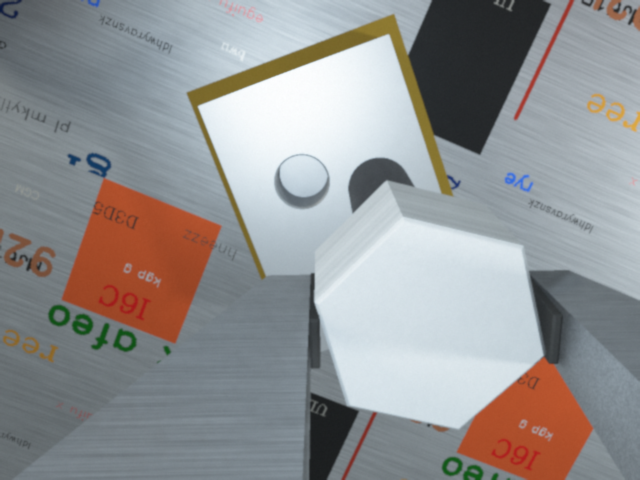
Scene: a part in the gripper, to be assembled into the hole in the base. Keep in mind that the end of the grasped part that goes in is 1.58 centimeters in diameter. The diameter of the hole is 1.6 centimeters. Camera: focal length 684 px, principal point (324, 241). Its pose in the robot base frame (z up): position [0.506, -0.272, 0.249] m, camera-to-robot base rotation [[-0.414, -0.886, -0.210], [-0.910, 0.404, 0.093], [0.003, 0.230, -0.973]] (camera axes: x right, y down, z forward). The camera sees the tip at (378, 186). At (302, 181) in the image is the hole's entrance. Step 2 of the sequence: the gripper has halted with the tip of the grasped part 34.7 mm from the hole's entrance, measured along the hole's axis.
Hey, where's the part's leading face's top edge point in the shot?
(379, 162)
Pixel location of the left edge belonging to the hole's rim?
(275, 181)
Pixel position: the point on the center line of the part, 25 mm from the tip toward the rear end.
(388, 211)
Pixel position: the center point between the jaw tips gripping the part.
(416, 292)
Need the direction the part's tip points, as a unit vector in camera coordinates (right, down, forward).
[-0.01, -0.30, 0.95]
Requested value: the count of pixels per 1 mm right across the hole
3.3
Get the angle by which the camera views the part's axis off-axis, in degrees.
13.8°
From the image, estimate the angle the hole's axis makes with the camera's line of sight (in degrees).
8.5°
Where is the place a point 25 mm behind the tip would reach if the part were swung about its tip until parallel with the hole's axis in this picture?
(387, 203)
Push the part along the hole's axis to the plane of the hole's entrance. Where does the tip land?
(369, 169)
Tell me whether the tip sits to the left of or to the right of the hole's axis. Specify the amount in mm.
right, 21 mm
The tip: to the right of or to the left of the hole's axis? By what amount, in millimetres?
right, 21 mm
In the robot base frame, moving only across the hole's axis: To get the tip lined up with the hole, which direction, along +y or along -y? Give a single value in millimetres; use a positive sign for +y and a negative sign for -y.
20
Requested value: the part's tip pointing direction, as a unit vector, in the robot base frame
[0.07, -0.02, -1.00]
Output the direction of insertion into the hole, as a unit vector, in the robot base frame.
[0.00, 0.00, -1.00]
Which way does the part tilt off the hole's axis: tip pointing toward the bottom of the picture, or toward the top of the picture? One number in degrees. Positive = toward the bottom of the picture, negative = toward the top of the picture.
-4.2
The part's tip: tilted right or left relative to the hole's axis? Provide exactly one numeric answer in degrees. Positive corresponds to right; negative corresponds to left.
-0.4
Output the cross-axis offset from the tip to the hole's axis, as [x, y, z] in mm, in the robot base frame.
[5.1, 20.4, 0.0]
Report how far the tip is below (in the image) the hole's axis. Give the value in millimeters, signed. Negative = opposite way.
-4
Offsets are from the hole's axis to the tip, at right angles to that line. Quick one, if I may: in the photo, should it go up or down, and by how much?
Down, 4 mm
